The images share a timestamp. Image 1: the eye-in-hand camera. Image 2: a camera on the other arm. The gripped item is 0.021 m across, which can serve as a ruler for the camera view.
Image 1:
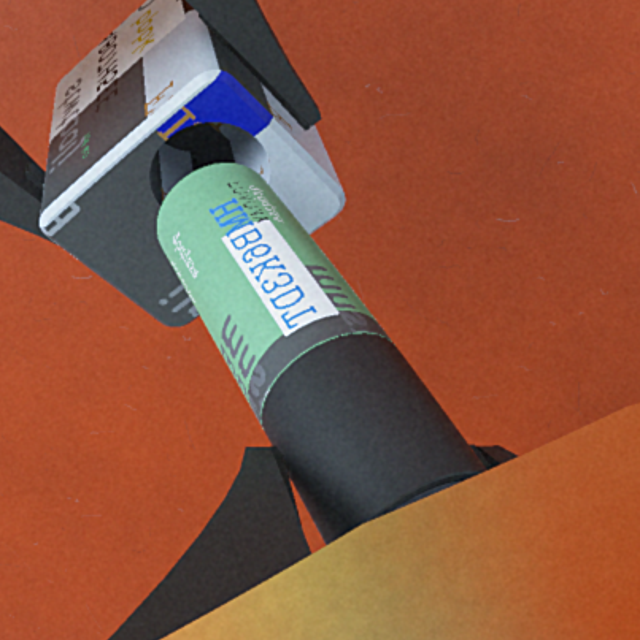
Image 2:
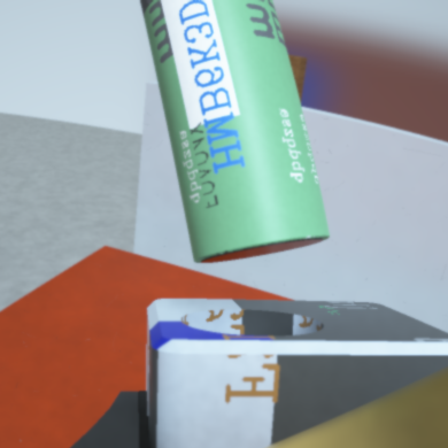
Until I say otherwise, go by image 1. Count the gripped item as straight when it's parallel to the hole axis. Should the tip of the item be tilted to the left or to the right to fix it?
The tip should be tilted to the right.

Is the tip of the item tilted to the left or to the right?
The tip is tilted to the left.

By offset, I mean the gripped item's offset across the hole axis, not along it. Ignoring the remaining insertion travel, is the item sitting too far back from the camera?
Yes.
